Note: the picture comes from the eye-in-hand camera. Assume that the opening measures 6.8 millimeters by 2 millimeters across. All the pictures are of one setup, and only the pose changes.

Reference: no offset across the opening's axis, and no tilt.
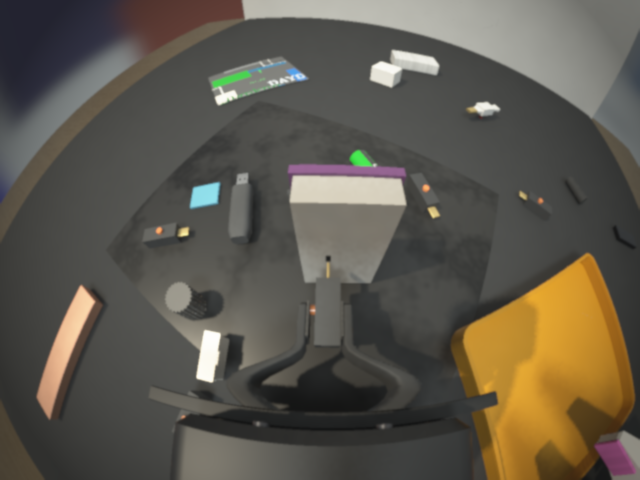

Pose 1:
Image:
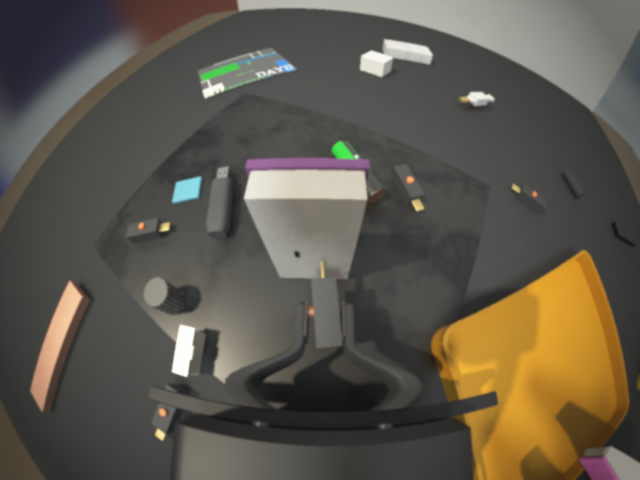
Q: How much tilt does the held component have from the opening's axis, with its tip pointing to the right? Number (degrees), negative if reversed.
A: -6.1
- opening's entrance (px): x=297, y=254
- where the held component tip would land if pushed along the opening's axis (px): x=322, y=256
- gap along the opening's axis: 3.3 mm

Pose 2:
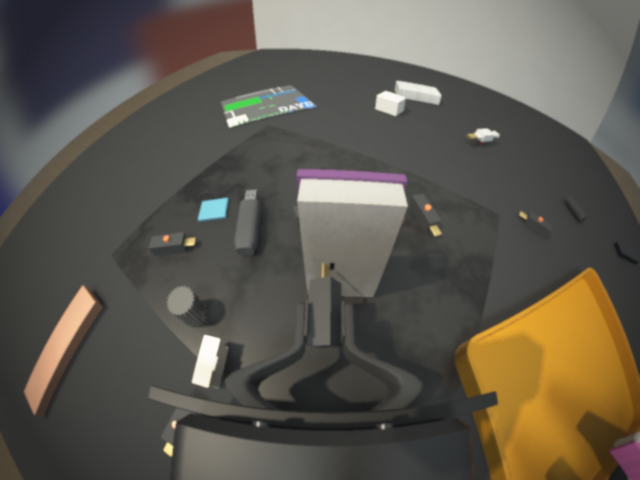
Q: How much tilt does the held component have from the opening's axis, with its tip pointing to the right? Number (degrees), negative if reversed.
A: -1.8
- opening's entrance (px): x=332, y=266
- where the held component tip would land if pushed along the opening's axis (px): x=326, y=262
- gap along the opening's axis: 1.4 mm
